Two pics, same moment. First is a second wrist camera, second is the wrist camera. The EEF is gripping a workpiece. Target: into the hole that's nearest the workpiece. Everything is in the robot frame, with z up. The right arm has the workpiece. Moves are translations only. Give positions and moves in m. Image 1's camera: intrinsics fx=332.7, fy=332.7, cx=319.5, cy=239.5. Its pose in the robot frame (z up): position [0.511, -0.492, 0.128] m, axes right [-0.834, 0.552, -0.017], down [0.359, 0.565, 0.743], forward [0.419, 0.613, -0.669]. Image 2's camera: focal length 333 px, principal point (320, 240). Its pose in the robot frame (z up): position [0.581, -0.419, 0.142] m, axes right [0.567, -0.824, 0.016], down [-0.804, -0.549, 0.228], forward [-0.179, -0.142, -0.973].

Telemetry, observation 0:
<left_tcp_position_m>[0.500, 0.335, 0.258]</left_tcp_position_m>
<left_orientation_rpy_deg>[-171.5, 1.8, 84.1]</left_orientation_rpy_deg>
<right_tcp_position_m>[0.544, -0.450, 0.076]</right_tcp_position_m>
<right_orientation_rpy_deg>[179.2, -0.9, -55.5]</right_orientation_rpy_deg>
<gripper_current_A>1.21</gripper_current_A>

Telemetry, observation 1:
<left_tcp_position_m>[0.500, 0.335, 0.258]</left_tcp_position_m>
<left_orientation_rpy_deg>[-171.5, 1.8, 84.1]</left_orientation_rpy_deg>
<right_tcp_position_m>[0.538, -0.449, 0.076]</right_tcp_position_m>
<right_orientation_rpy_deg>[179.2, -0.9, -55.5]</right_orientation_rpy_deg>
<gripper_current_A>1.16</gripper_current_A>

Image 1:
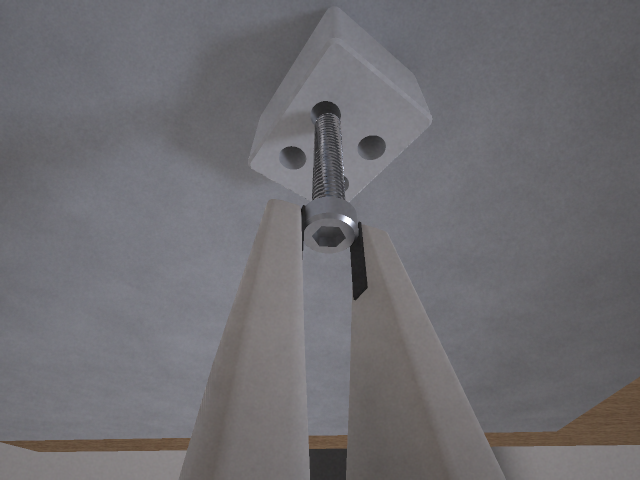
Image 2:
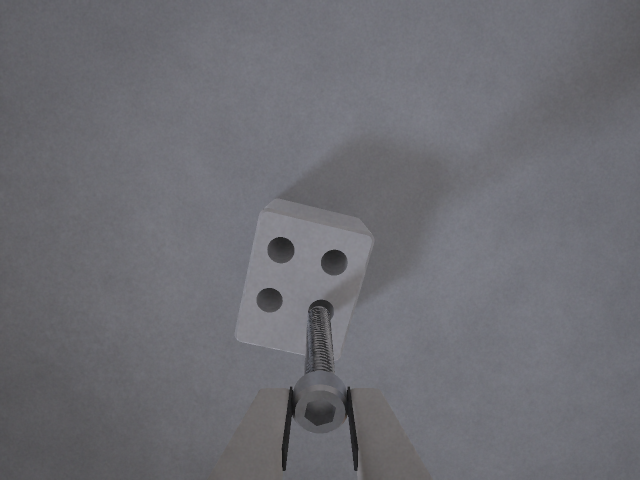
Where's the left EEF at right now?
[0.500, 0.335, 0.258]

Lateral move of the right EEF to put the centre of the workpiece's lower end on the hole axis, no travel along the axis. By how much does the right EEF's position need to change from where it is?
[0.000, -0.001, 0.000]

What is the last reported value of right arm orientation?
[179.2, -0.9, -55.5]
